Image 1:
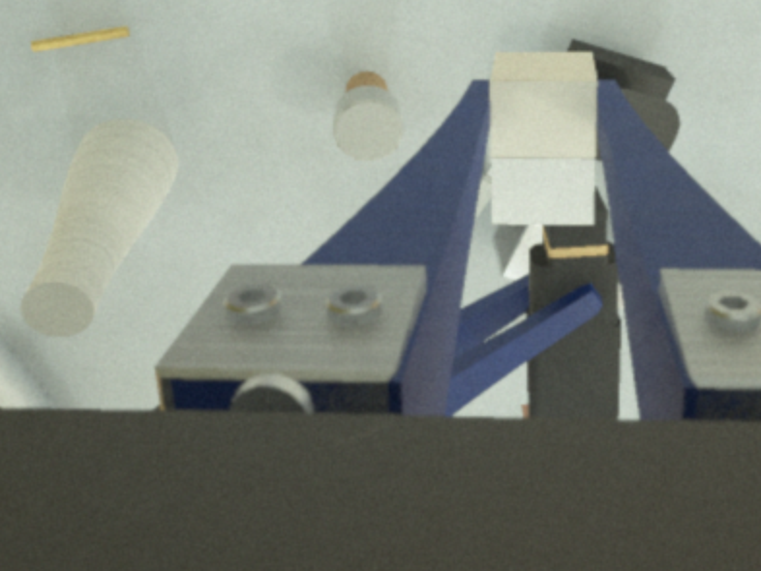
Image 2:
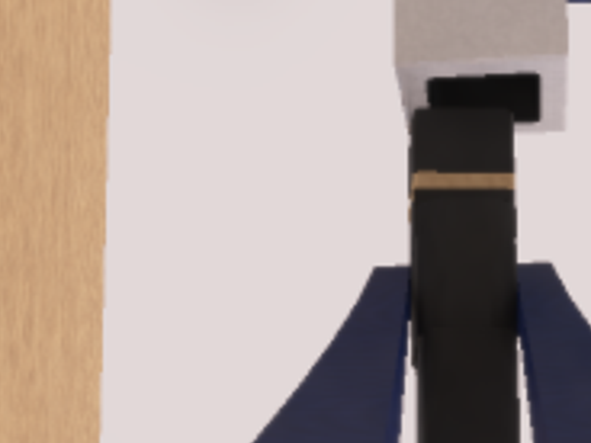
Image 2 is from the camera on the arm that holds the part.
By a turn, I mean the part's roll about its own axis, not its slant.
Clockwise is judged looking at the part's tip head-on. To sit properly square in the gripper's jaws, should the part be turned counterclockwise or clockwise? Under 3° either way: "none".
Clockwise
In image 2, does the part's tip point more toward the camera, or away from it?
Away
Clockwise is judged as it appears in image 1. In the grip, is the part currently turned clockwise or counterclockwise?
Counterclockwise
